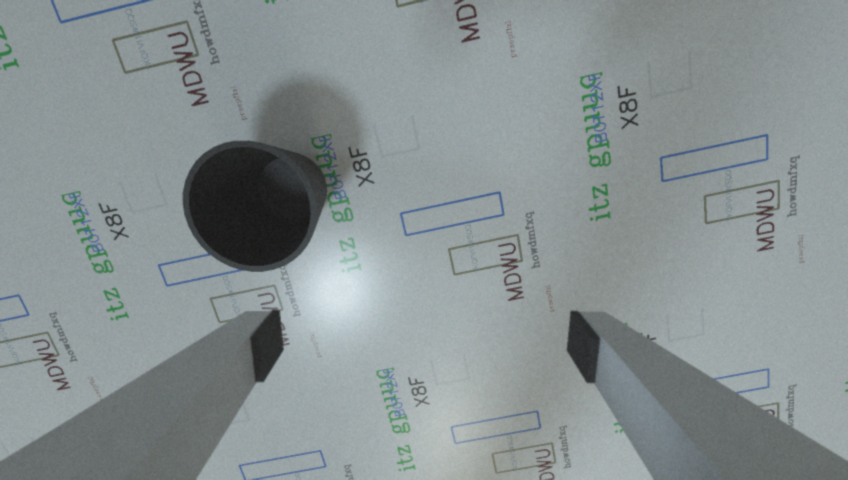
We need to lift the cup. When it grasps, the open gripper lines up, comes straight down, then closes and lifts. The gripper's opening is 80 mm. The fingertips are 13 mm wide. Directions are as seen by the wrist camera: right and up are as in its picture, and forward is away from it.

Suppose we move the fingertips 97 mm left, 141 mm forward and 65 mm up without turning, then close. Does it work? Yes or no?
Yes
